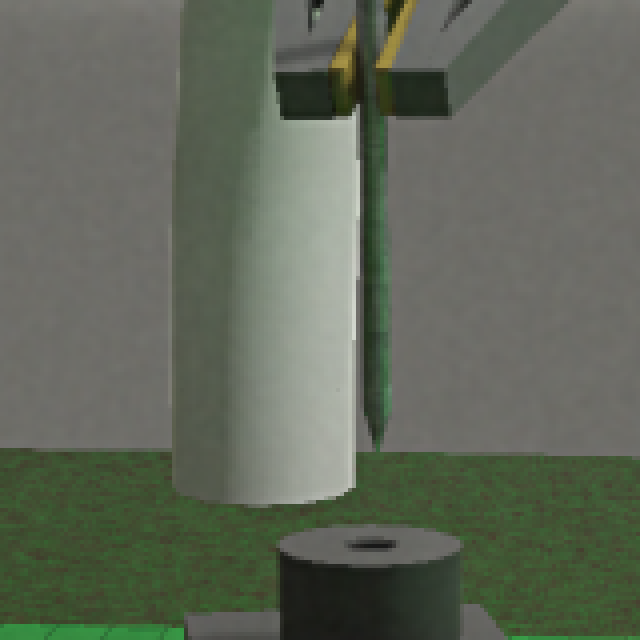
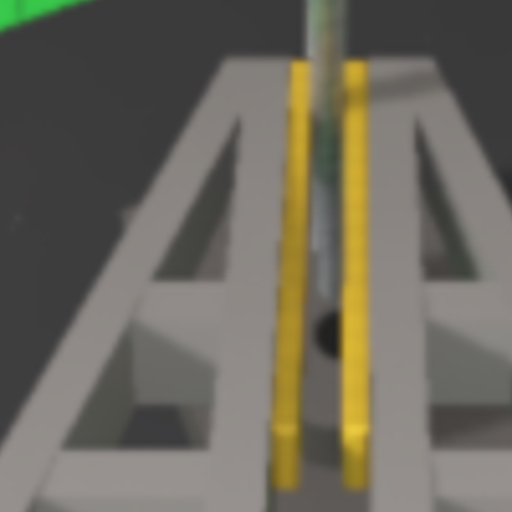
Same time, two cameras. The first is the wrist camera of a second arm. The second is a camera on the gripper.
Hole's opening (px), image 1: (369, 544)
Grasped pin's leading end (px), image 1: (377, 451)
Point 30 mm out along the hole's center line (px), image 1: (368, 239)
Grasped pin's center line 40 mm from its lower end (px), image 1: (371, 39)
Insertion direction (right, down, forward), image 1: [0.02, 0.96, 0.29]
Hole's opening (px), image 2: (341, 332)
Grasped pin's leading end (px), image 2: (333, 302)
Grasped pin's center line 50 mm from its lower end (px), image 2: (326, 36)
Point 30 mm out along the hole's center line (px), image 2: (336, 198)
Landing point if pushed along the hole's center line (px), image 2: (334, 339)
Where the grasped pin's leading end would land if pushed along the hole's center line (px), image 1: (377, 543)
